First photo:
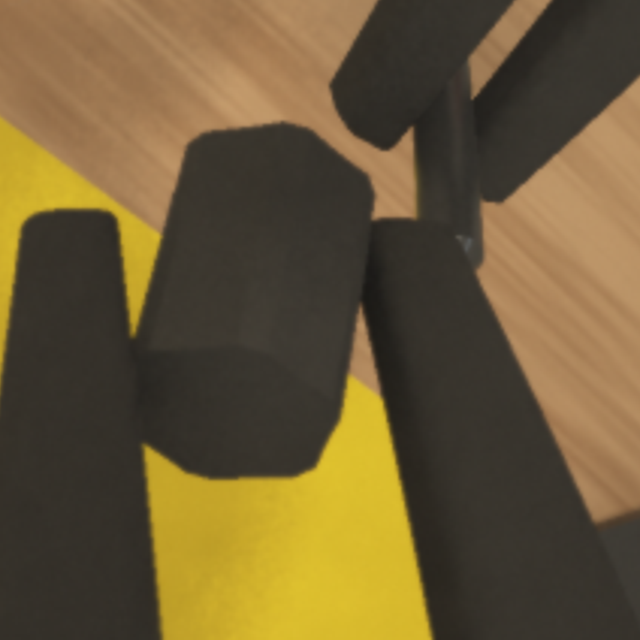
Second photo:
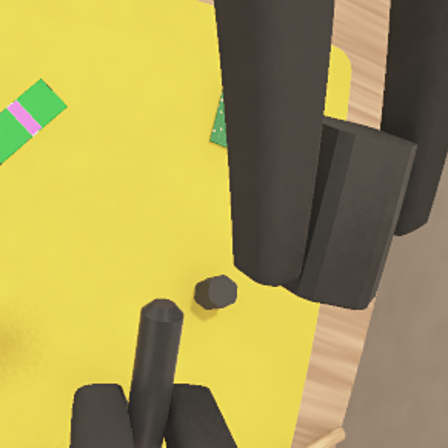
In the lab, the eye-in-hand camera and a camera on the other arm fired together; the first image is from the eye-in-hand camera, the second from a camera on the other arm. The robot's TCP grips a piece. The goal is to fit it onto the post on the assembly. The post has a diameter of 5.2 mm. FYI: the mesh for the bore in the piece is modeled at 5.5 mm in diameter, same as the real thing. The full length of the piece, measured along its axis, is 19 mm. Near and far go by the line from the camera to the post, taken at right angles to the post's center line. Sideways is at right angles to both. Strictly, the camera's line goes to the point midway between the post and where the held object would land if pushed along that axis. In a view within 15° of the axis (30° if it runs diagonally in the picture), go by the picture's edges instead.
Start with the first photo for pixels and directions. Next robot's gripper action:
Swing the piece's tail end 6° right, pivoting on its leading end. Shift the piece 12.7 mm right and 13.0 mm away from the camera. Then slide it straight on.
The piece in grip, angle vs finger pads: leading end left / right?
right
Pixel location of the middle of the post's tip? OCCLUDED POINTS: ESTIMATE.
(451, 270)
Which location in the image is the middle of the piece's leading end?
(272, 193)
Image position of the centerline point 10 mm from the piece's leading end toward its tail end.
(249, 305)
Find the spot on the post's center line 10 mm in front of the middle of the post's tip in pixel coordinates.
(455, 379)
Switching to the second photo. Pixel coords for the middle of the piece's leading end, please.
(318, 285)
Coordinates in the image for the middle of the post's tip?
(163, 303)
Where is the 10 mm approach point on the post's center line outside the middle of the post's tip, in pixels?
(174, 221)
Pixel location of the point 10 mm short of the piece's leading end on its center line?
(341, 204)
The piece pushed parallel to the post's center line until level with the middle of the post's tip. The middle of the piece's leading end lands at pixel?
(312, 315)
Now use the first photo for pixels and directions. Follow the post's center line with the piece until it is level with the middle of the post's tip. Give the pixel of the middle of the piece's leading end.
(274, 152)
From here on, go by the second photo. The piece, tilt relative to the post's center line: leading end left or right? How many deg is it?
5° left
